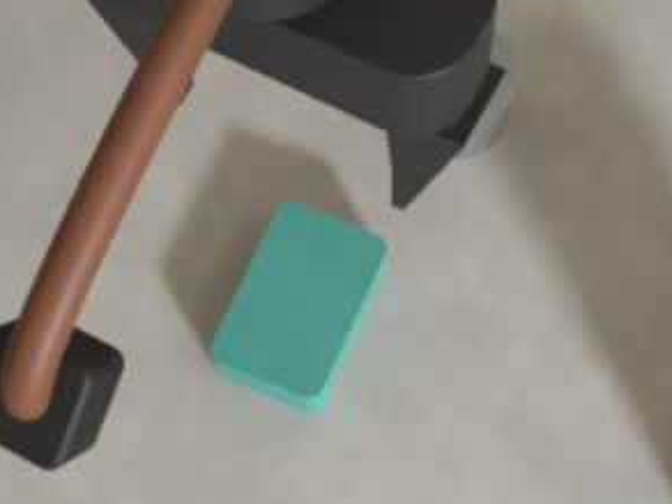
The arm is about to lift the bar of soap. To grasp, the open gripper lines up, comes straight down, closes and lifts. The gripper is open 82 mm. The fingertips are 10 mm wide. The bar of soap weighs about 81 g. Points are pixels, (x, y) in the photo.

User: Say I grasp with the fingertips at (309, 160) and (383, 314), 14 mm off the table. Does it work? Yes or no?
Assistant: No
